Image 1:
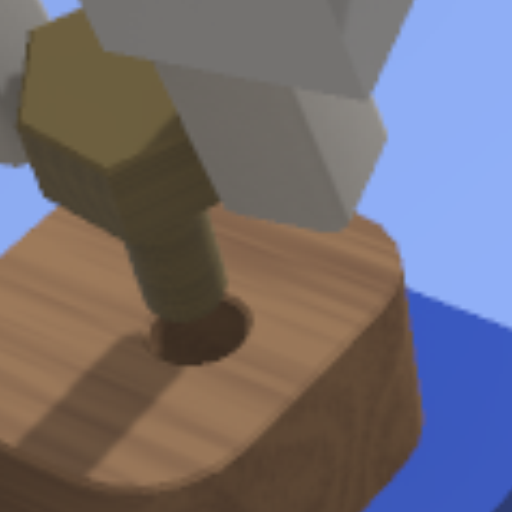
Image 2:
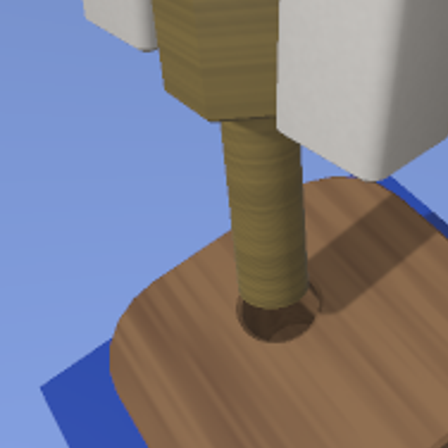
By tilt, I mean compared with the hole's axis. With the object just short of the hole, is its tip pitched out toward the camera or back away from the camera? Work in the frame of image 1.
Back away from the camera
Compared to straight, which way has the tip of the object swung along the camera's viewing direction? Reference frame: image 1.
Away from the camera
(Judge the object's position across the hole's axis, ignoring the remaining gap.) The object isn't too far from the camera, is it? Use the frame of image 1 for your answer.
Yes, it is.
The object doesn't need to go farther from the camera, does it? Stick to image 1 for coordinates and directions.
No, it doesn't.
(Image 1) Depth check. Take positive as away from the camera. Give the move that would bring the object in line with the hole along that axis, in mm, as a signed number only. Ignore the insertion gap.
-0.6
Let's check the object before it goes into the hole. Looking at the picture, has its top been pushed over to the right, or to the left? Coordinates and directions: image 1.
Left
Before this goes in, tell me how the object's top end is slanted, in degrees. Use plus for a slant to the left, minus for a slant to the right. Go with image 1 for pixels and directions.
+3.0°
